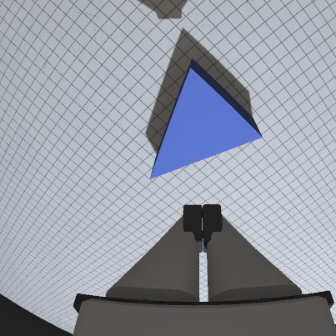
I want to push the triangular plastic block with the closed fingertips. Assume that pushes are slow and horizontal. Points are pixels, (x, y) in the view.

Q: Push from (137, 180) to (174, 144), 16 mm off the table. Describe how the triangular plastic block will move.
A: It slides along with almost no turn.
